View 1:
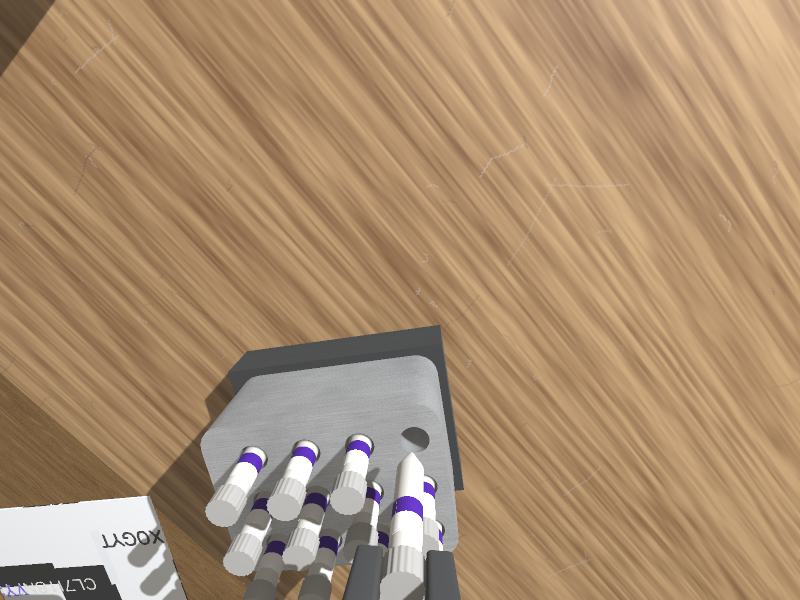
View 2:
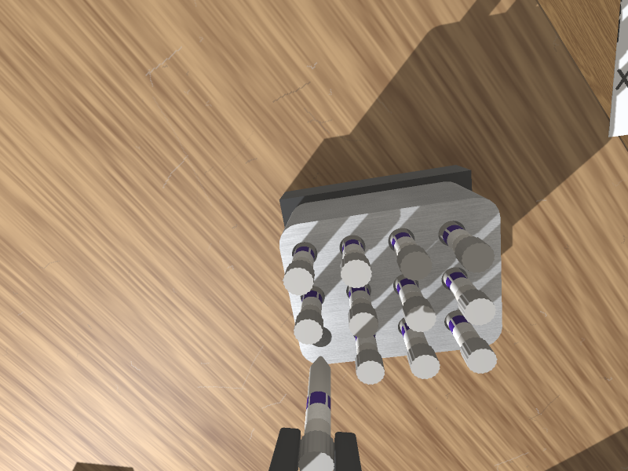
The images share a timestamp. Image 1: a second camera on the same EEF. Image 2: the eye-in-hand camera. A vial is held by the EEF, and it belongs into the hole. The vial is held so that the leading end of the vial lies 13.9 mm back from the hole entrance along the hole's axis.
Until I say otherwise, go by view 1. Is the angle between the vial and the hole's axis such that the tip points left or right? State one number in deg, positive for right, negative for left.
1
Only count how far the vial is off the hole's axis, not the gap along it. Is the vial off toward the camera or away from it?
toward
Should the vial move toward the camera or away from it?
away
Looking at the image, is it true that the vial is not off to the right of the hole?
Yes
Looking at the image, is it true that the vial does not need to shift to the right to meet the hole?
No
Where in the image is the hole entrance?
(414, 440)
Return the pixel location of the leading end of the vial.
(411, 455)
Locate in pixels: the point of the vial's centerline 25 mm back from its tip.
(408, 502)
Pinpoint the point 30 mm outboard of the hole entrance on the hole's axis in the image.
(412, 490)
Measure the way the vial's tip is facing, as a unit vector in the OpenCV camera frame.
[0.06, -0.29, 0.95]
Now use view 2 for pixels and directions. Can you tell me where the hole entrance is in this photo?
(320, 336)
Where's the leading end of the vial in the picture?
(320, 358)
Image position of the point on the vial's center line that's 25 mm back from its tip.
(319, 395)
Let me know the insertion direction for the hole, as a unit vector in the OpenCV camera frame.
[0.05, -0.30, 0.95]
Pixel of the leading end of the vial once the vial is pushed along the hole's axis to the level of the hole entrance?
(321, 341)
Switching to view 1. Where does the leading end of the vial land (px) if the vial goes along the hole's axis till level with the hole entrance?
(412, 434)
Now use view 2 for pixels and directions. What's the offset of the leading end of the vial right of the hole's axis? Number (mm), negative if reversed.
1.0
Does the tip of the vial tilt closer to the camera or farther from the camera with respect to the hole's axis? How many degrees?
0°
